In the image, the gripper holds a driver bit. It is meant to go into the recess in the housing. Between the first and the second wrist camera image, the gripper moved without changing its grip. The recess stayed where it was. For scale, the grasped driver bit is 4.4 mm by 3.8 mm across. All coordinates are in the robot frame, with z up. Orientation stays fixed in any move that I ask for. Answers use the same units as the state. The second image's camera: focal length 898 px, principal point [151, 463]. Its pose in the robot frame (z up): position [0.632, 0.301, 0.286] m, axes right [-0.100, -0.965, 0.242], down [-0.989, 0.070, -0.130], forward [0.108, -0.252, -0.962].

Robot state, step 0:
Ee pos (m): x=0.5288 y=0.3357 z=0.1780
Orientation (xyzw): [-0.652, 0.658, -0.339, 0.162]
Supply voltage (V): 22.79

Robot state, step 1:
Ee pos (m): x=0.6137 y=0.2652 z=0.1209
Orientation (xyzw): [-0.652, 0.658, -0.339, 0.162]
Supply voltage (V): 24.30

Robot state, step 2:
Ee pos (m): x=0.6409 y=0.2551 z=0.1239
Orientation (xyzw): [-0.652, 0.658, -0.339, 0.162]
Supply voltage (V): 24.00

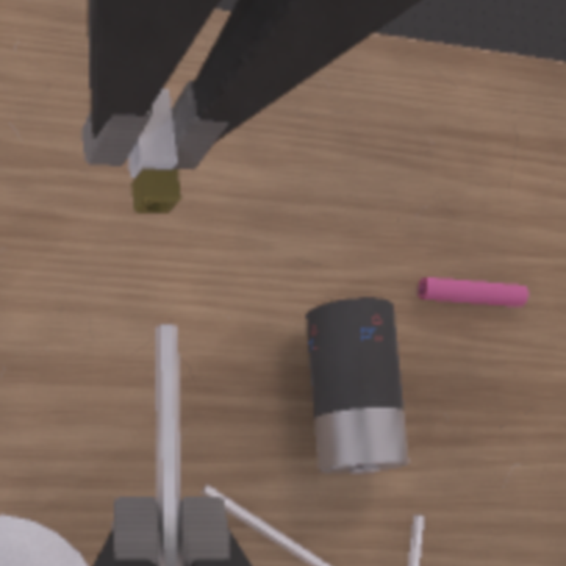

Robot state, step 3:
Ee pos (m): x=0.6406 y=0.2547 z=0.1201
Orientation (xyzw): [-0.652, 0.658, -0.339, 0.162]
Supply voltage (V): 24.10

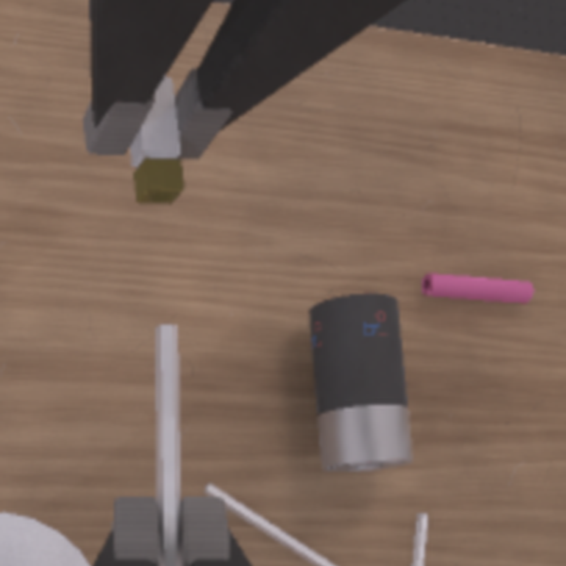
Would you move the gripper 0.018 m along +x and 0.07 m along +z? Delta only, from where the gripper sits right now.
x=0.0180 y=0.0000 z=0.0700
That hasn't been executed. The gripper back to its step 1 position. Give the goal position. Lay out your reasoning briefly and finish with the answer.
Now at x=0.6406 y=0.2547 z=0.1201
Move by x=-0.0269 y=0.0105 z=0.0008
x: 0.6406 - 0.0269 = 0.6137
y: 0.2547 + 0.0105 = 0.2652
z: 0.1201 + 0.0008 = 0.1209
Answer: x=0.6137 y=0.2652 z=0.1209
